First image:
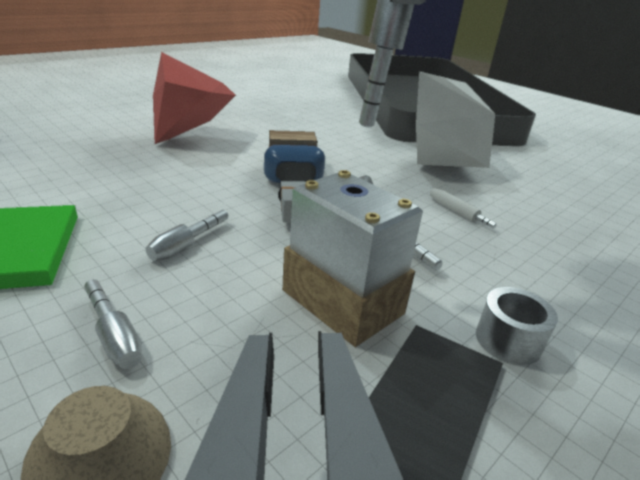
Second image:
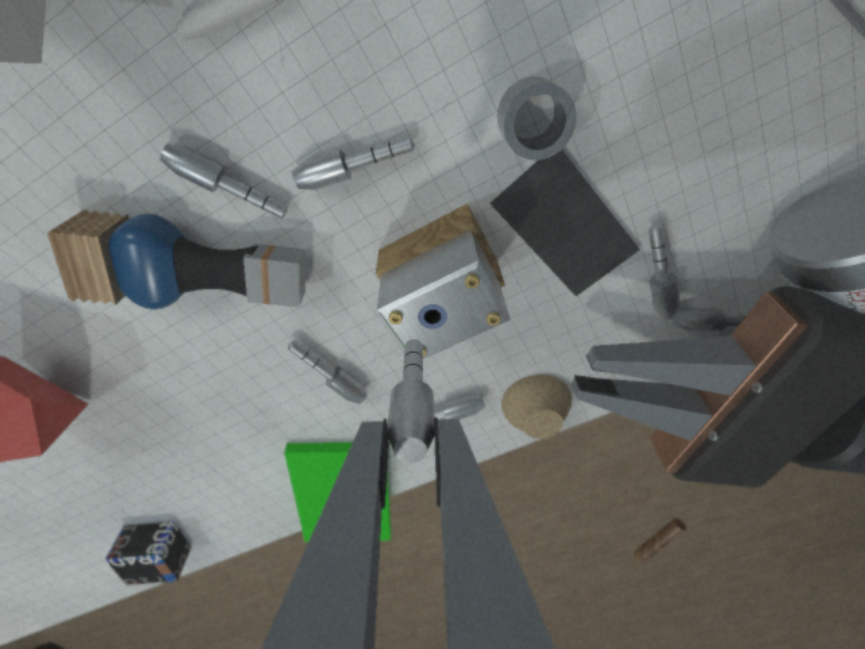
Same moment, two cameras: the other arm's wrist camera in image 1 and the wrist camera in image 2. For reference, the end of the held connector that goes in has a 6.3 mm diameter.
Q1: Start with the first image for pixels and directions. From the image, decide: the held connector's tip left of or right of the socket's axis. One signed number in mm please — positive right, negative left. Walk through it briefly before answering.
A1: Tip at (365, 125), socket at (354, 190)
Gap along the axis ≈ 24.7 mm
Pushed straight in, it lands at (358, 182)
Its miss has a component of 2.8 px right
Scale that way ≈ 2.4 px/mm
Offset = 2.8 / 2.4 = 1.2 mm
So: +1.2

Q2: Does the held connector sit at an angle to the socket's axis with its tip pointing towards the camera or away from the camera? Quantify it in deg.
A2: 3° towards

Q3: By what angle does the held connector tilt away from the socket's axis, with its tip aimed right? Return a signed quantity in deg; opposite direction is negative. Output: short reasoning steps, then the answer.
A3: Tip at (365, 125)
30 mm back along its center line: (385, 45)
If it were straight, that would be at (377, 44)
The difference has a component of 8.6 px right
At about 2.77 px/mm, that's 8.6 / 2.77 = 3.1 mm
Its back end leans asin(3.1 / 30) = 6° that way, so its tip points left
So: -6

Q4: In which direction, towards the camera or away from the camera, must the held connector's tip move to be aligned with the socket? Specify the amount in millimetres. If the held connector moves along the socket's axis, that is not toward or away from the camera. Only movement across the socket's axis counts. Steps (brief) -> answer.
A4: The first image: tip at (365, 125), socket at (354, 190)
The second image: tip at (413, 345), socket at (432, 316)
Let g be the gap along the axis, d the offset away from the first image's camera, and s the offset to the right in the first image
s ≈ 1.2 mm
In the first image it looks 25.8 mm out along the axis: 0.9 g + 0.43 d = 25.8
In the second image it looks -6.9 mm across the axis (right is positive): -0.91 d + 0.41 s = -6.9
Solving: g = 24.8 mm, d = 8.1 mm
So: 8.1 mm towards
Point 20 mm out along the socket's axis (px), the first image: (360, 143)
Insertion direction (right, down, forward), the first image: [-0.07, 0.84, 0.54]
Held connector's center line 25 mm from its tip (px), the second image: (412, 387)
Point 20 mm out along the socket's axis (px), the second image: (434, 347)
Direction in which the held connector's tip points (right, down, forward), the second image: [-0.02, -0.46, 0.89]
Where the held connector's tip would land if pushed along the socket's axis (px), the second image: (414, 308)
